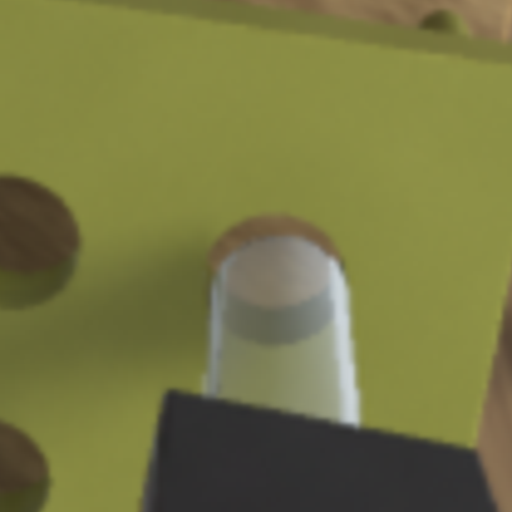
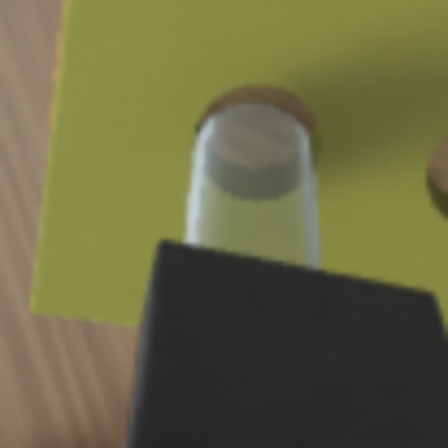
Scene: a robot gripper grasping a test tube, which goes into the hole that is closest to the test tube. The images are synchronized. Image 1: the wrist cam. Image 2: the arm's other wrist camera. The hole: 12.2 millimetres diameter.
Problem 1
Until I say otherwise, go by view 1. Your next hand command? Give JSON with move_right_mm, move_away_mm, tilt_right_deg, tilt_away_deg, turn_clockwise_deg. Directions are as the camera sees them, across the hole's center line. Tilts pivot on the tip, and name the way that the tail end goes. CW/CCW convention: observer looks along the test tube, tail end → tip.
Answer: {"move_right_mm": -0.4, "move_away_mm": 0.0, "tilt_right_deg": 0, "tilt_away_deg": 0, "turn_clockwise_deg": 0}
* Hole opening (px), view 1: (274, 280)
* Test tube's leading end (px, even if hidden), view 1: (279, 293)
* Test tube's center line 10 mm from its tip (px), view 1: (279, 345)
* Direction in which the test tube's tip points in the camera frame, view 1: [0.00, -0.29, 0.96]
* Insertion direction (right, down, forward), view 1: [0.00, -0.29, 0.96]
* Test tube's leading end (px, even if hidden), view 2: (253, 153)
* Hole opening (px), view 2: (257, 143)
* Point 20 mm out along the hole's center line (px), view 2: (258, 239)
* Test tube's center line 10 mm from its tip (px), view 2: (253, 199)
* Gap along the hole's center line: 2 mm
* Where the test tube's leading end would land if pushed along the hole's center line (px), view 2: (253, 143)
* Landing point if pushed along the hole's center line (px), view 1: (279, 281)
